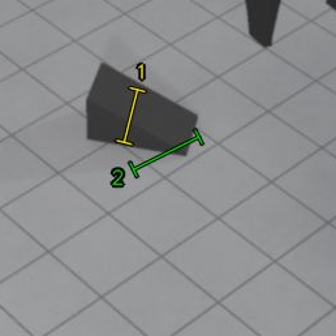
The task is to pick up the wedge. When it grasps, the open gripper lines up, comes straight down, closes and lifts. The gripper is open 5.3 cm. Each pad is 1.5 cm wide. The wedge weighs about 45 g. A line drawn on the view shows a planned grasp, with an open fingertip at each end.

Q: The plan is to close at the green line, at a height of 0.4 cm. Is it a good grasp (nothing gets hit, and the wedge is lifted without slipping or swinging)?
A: No
